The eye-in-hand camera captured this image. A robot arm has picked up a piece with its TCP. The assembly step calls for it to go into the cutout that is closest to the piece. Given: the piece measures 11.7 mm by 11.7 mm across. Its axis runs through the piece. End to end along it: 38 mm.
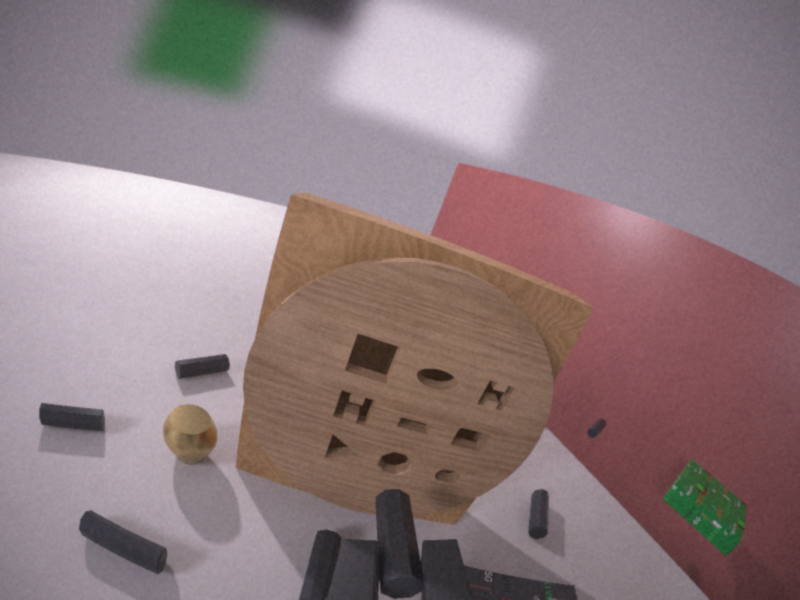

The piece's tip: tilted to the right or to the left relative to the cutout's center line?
left

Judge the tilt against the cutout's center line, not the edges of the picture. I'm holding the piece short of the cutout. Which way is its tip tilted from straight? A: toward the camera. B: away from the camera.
B

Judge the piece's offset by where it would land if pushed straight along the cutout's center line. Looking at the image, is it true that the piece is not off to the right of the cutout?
Yes

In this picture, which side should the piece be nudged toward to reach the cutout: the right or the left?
It should be nudged toward the right.

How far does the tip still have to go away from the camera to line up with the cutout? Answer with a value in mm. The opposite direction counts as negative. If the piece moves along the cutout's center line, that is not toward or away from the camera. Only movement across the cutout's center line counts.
6

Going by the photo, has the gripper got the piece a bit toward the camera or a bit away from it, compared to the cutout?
A bit toward the camera, 6 mm.
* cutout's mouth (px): (394, 464)
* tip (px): (392, 500)
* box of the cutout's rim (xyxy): [378, 453, 410, 474]
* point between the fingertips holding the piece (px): (399, 555)
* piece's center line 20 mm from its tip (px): (396, 542)
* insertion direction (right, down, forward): [-0.01, -0.33, 0.94]
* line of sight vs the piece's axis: 43 degrees
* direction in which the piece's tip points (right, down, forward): [-0.08, -0.18, 0.98]
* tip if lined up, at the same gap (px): (394, 510)
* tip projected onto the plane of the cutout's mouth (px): (392, 454)
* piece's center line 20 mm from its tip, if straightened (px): (391, 547)
